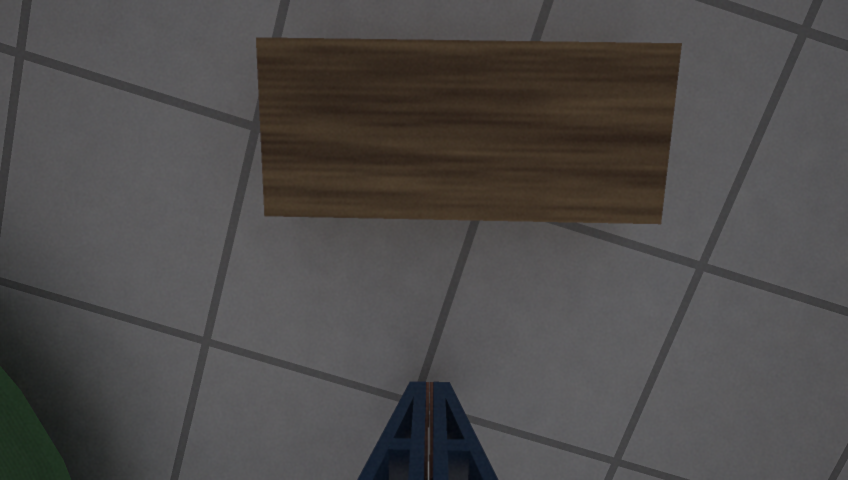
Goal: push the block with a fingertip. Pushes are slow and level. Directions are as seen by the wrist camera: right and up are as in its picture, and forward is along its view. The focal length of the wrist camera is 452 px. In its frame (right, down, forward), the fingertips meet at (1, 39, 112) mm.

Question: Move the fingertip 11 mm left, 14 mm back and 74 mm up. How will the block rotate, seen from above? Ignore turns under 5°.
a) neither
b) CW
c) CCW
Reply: b

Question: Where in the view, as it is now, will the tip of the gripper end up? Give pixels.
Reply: (380, 78)

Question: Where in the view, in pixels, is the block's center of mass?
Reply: (461, 135)

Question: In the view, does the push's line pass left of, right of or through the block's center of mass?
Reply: Left of it
